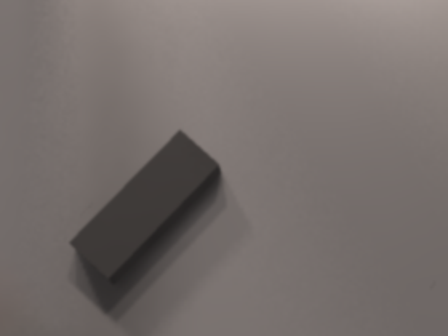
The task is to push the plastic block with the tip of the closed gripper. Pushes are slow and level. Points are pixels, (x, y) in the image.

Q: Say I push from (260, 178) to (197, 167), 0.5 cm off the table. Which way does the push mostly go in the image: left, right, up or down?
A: left

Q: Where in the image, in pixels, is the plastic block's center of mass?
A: (146, 207)

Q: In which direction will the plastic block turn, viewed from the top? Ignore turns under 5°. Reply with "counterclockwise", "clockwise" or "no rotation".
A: counterclockwise
